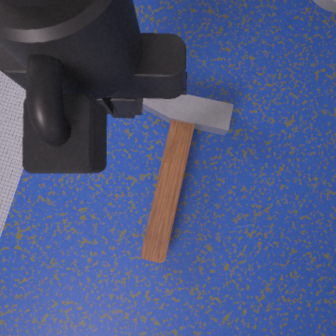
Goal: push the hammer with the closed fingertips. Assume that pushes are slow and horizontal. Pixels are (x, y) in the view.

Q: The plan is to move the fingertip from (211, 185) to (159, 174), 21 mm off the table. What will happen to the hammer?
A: It slides, and turns clockwise by about 25° (seen from above).
